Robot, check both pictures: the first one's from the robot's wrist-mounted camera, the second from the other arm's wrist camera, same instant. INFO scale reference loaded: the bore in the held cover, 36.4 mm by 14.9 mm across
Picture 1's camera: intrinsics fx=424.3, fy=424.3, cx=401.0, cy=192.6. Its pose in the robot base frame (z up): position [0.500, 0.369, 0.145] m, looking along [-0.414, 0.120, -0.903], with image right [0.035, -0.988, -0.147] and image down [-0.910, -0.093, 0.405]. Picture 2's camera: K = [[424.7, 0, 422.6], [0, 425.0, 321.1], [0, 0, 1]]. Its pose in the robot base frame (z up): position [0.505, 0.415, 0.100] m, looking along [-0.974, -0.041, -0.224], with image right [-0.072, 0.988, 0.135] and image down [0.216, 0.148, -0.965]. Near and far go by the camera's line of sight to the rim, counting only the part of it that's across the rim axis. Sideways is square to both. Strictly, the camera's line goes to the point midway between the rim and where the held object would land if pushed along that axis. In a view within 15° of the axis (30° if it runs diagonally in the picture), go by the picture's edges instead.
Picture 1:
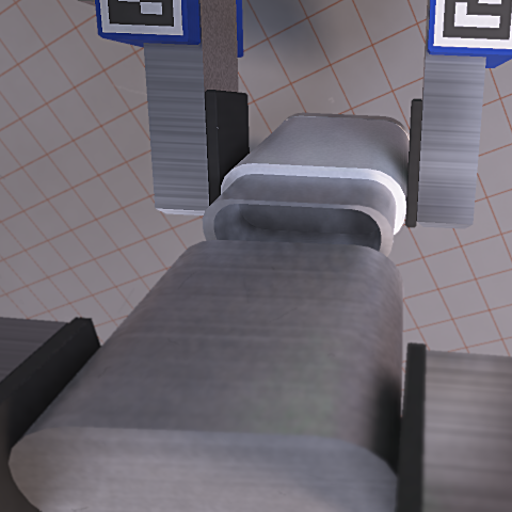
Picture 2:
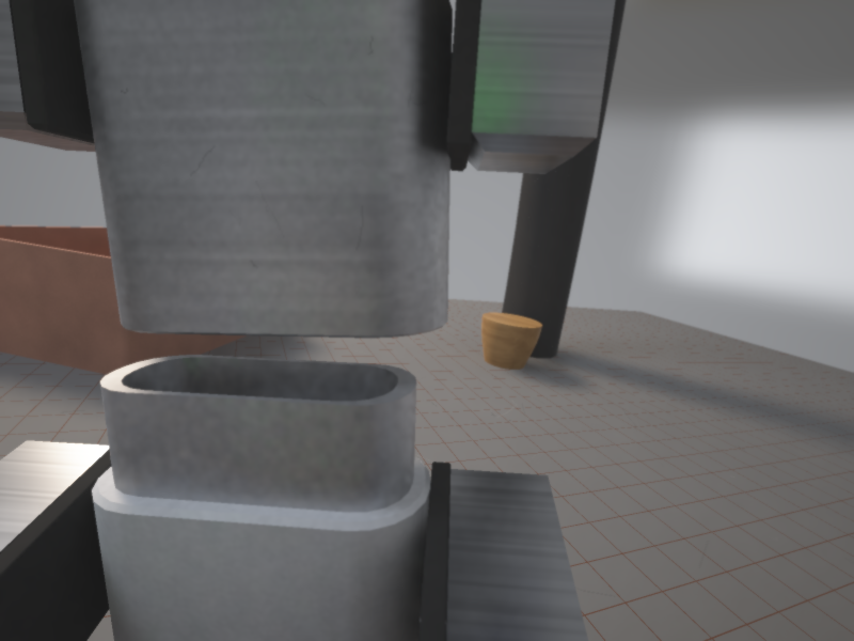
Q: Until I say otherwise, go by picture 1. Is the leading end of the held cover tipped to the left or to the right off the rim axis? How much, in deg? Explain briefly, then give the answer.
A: Leading end at [290, 286]
30 mm back along its center line: [224, 449]
If it were straight, that would be at [217, 448]
The difference has a component of 6.9 px to the right
At about 8.83 px/mm, that's 6.9 / 8.83 = 0.8 mm
Its tail end leans asin(0.8 / 30) = 2° that way, so its leading end points to the left
Final answer: Left, 2 degrees
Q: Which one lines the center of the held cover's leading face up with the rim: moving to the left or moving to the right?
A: Left
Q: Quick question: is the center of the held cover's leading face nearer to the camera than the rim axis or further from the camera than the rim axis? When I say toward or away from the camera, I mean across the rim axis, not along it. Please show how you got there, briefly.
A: Picture 1: leading end at [290, 286], rim at [297, 235]
Picture 2: leading end at [291, 319], rim at [264, 376]
Let g be the gap along the axis, d the offset away from picture 1's camera, and s the offset to the right in picture 1
s ≈ 2.9 mm
In picture 1 it looks 8.7 mm out along the axis: 0.56 g + 0.83 d - 0.03 s = 8.7
In picture 2 it looks 7.0 mm out along the axis: 0.95 g + 0.21 d + 0.25 s = 7.0
Solving: g = 5.0 mm, d = 7.2 mm
Final answer: Further
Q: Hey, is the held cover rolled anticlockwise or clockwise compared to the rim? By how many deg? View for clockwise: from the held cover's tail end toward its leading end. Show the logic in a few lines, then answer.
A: Across its leading end, its midline runs from [177, 282] to [403, 290]
Matched to the rim, that would run from [177, 282] to [403, 290]
So it's rolled about 0°
Final answer: 0 degrees
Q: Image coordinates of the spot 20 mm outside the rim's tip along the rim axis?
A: [259, 308]
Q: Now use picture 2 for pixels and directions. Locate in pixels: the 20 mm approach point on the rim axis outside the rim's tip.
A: [255, 194]
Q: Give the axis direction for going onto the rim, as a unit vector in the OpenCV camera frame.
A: [-0.03, 0.98, 0.21]
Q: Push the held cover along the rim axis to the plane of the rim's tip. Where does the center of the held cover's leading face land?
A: [292, 357]
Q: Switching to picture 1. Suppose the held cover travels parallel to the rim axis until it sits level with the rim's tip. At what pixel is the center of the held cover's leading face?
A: [298, 269]
